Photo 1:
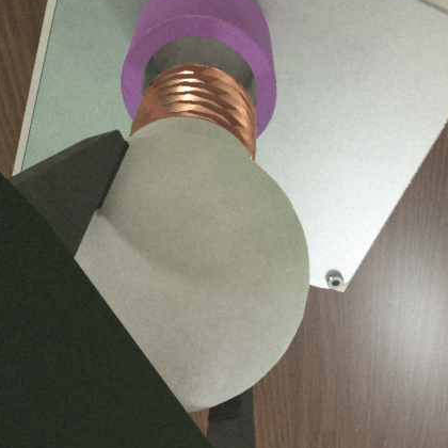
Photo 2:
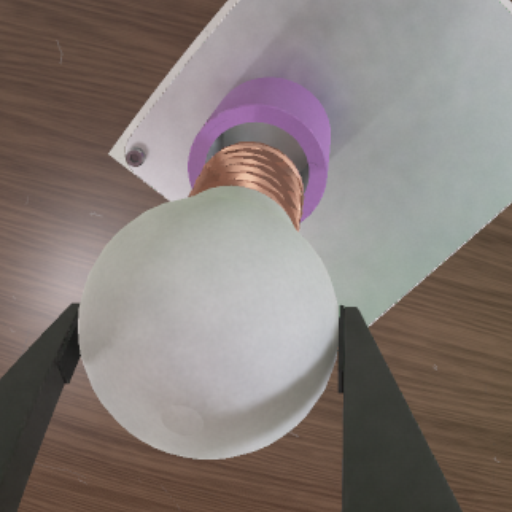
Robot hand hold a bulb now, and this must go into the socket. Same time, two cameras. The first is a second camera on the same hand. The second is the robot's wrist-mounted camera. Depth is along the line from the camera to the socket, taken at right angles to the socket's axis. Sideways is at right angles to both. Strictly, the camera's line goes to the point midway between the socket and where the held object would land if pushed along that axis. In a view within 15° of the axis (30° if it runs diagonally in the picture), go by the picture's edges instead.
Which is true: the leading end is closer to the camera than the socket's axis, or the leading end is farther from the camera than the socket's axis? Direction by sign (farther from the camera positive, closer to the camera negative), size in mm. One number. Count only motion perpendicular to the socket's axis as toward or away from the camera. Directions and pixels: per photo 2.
-0.2

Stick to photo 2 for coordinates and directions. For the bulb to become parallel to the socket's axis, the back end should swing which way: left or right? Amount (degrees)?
left, 1°
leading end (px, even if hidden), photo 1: (199, 116)
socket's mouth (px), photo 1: (200, 93)
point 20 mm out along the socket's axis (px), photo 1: (196, 132)
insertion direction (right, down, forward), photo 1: [-0.10, -0.62, 0.78]
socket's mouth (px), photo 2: (256, 172)
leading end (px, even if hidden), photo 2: (251, 189)
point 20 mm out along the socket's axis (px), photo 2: (244, 204)
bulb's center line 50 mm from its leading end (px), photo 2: (212, 313)
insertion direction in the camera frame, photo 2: [0.01, -0.55, 0.83]
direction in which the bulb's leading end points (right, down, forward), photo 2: [0.01, -0.58, 0.81]
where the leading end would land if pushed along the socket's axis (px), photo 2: (258, 172)
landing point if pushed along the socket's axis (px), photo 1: (201, 94)

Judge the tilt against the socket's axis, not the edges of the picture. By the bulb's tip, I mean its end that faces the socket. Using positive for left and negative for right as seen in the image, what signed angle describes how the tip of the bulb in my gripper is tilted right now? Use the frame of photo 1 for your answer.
-2°
